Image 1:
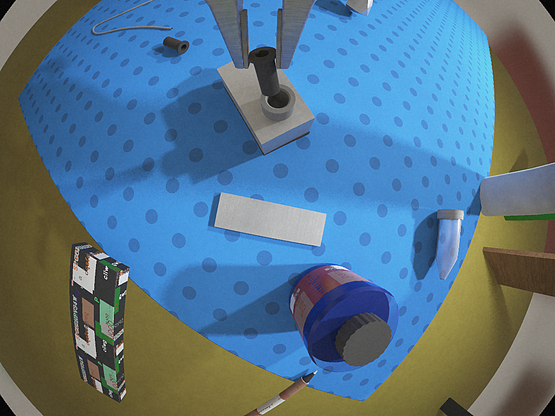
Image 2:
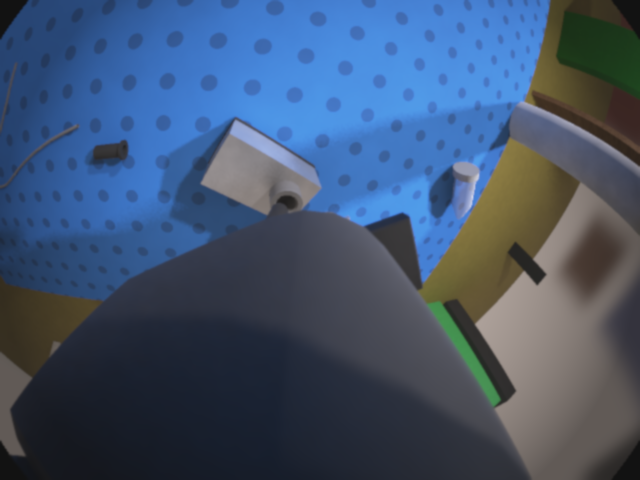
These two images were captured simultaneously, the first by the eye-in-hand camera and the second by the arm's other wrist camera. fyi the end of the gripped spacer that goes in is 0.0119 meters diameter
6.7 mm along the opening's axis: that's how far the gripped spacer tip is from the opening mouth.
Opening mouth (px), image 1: [278, 98]
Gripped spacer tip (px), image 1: [270, 90]
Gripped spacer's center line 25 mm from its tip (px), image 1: [263, 58]
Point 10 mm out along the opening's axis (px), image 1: [278, 90]
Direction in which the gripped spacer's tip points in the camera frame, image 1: [0.13, 0.28, 0.95]
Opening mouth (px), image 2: [286, 204]
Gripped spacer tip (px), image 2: [279, 211]
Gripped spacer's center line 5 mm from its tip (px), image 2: [278, 214]
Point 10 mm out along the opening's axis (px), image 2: [287, 213]
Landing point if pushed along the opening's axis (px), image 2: [278, 204]
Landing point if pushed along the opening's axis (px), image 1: [270, 95]
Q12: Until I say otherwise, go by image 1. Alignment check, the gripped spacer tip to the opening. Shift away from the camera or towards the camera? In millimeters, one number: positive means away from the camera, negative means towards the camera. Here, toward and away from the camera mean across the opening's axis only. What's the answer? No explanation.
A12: -2.5
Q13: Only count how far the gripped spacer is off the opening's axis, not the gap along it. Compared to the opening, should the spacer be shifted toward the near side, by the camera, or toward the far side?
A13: Toward the near side, 2.5 mm.
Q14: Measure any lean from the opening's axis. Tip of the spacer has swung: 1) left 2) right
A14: 2
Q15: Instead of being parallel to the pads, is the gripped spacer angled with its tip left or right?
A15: Right
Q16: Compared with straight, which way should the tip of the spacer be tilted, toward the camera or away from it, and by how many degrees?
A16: Away from the camera, 18°
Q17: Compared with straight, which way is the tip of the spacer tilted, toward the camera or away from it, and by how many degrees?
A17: Toward the camera, 18°
